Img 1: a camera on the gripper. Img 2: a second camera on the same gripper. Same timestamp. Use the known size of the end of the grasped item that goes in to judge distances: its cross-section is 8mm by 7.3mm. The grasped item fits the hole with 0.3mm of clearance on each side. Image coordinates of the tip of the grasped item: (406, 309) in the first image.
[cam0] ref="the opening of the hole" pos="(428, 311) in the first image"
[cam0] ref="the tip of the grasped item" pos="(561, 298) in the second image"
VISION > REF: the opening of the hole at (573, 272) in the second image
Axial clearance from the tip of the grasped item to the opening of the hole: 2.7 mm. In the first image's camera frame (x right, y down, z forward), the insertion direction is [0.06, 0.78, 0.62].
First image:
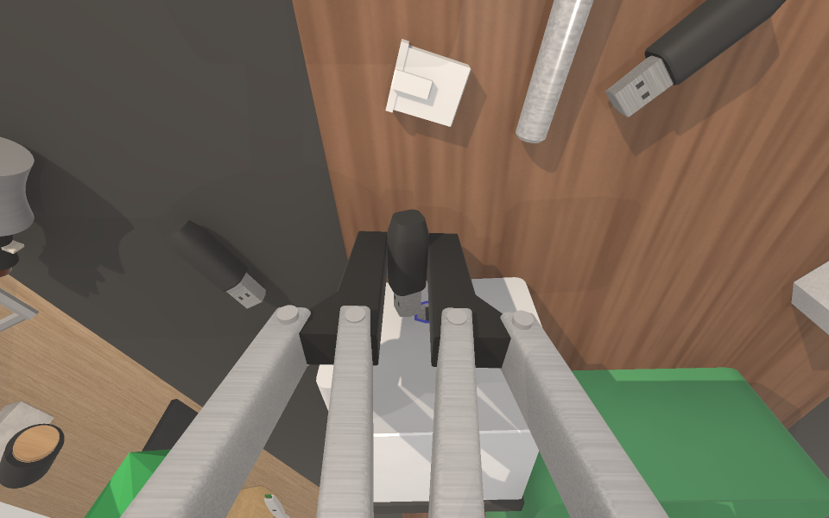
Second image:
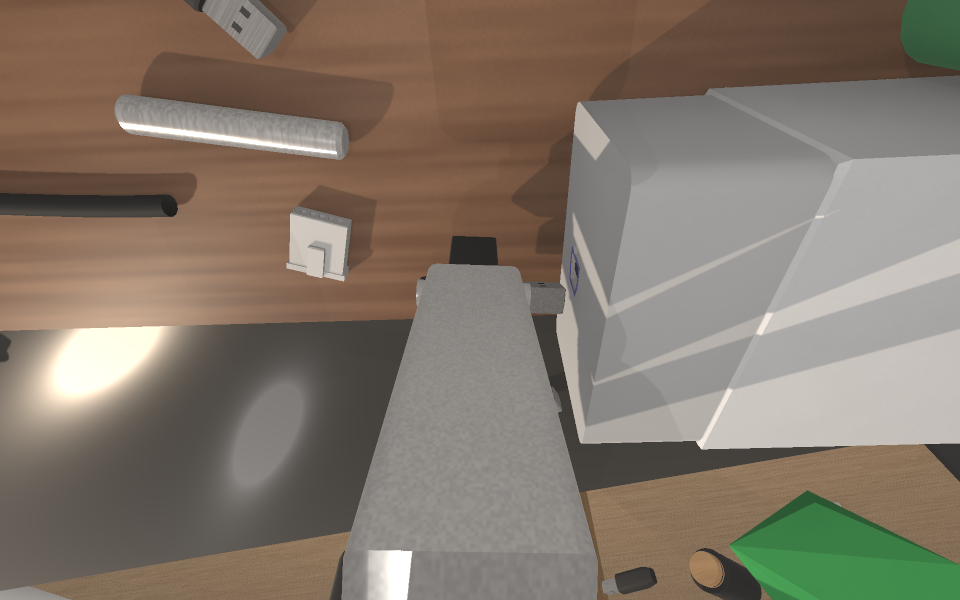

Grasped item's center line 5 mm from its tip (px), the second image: (543, 297)
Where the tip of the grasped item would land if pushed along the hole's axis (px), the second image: (571, 298)
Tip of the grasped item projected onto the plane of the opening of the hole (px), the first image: (406, 314)
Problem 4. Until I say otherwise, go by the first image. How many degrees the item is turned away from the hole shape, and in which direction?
24° counterclockwise
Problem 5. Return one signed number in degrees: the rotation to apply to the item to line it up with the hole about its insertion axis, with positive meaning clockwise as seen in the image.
24
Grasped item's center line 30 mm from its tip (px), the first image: (408, 241)
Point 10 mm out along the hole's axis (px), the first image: (427, 291)
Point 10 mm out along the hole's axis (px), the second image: (535, 274)
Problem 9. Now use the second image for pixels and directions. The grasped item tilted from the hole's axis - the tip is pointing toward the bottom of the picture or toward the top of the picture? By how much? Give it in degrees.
Down, 4°
